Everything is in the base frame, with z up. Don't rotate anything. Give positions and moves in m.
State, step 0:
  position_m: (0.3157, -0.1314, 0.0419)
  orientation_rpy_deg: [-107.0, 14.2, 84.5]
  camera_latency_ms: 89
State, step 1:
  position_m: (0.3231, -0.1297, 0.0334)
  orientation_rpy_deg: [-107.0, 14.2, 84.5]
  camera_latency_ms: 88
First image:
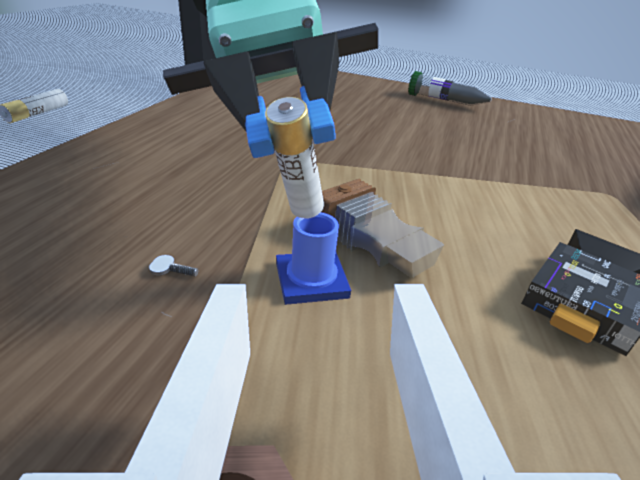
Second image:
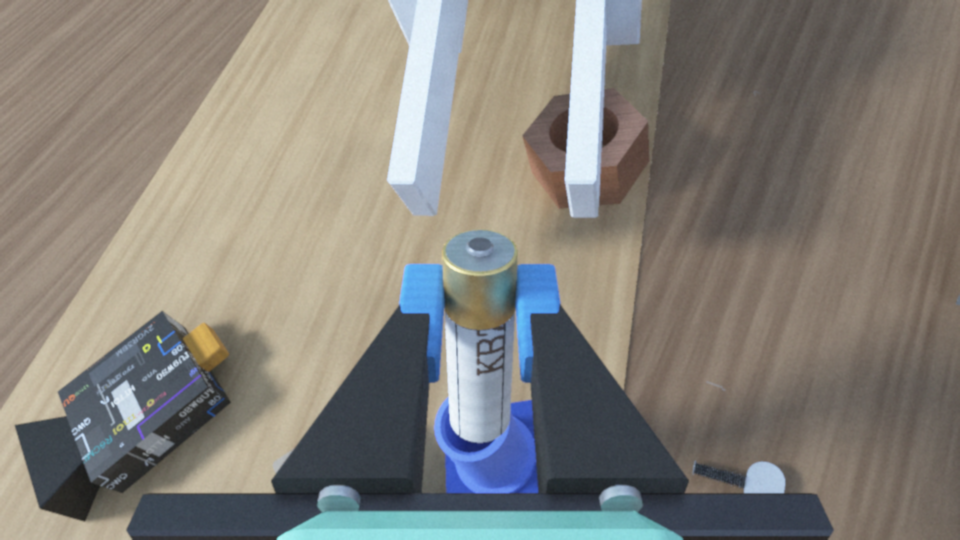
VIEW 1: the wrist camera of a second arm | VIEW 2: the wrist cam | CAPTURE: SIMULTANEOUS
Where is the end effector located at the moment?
(0.3231, -0.1297, 0.0334)

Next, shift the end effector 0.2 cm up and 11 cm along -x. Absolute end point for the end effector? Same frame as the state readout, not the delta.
(0.2131, -0.1297, 0.0354)

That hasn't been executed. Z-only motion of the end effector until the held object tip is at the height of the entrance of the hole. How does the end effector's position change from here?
(0.0000, 0.0000, -0.0078)
